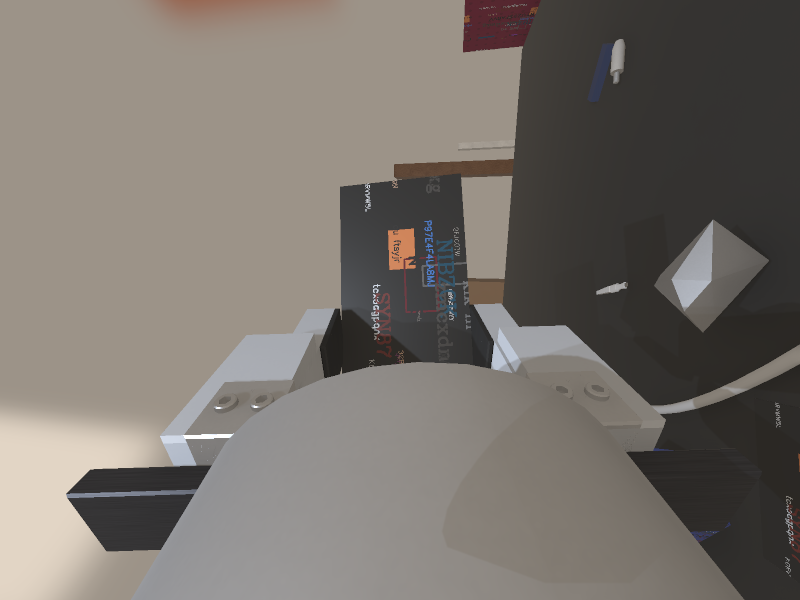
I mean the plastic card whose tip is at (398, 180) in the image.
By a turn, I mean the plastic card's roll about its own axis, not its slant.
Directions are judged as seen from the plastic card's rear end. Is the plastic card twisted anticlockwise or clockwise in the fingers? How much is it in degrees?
Anticlockwise, 8°
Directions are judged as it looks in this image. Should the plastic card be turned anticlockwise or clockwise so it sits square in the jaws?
Clockwise
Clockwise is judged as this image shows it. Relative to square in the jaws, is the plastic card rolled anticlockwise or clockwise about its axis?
Anticlockwise
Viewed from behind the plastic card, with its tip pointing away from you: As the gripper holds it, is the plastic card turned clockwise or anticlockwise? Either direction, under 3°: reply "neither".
Anticlockwise
